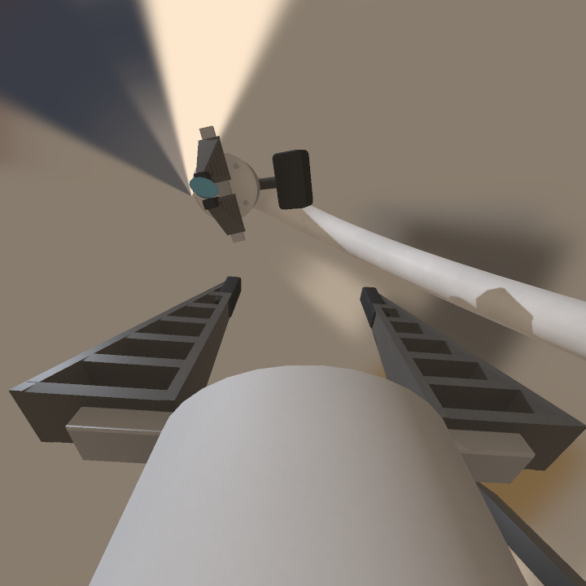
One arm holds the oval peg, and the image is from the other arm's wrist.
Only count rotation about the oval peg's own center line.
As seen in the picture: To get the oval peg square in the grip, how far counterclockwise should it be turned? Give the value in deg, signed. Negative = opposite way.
29
